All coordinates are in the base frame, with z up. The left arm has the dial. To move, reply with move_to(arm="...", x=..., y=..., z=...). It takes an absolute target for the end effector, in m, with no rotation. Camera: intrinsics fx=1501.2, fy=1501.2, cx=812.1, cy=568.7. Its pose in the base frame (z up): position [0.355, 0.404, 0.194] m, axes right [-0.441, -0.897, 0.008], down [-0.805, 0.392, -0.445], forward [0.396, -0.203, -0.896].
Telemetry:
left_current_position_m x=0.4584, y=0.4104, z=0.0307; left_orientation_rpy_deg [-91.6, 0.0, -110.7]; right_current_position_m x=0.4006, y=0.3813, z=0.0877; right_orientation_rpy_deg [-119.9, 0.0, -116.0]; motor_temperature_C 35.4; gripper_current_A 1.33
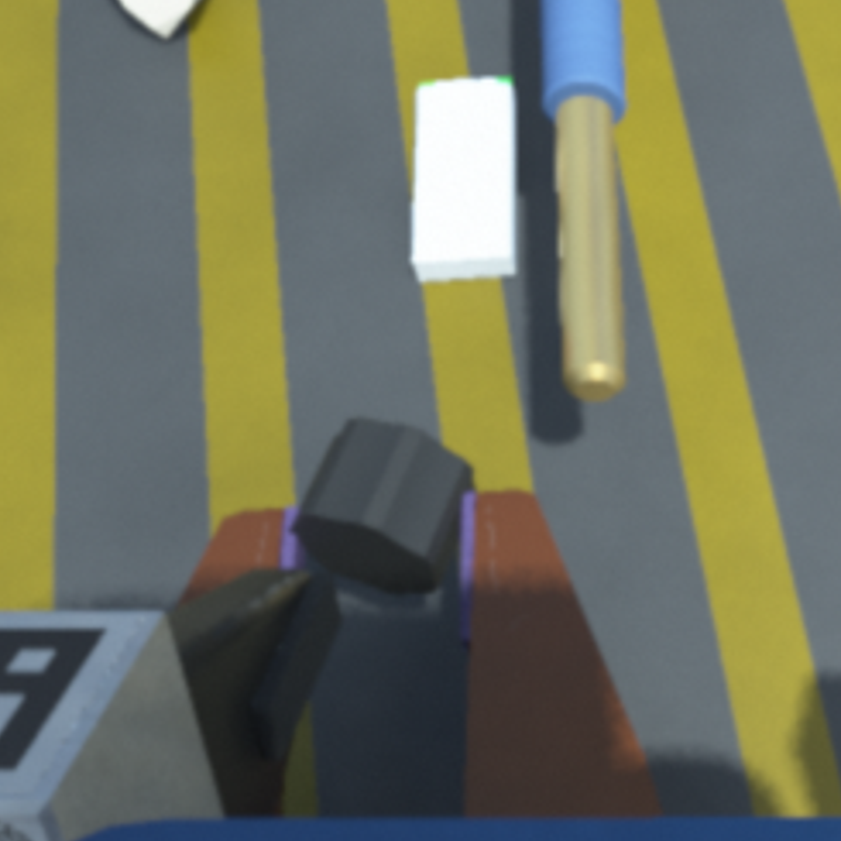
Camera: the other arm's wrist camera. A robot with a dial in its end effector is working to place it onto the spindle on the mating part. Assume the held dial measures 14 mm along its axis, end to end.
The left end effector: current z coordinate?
0.0307

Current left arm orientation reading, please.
[-91.6, 0.0, -110.7]

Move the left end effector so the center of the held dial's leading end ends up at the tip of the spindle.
move_to(arm="left", x=0.4561, y=0.3858, z=0.0334)
